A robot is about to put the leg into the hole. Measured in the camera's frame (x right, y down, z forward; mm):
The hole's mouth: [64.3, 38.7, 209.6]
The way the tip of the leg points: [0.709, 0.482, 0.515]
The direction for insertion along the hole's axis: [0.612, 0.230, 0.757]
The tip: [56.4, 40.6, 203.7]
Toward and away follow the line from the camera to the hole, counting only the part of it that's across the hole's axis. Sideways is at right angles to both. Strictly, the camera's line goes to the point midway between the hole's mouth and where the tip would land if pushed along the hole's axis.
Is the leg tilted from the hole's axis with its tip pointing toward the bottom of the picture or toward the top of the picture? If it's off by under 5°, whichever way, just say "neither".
Down

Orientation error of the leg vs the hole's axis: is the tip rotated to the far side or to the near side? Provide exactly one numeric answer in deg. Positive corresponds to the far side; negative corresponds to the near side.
-15

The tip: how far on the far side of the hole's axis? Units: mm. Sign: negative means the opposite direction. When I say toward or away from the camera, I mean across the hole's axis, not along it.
2.1

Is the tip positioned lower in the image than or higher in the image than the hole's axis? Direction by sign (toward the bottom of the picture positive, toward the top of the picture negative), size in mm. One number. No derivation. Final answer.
4.3
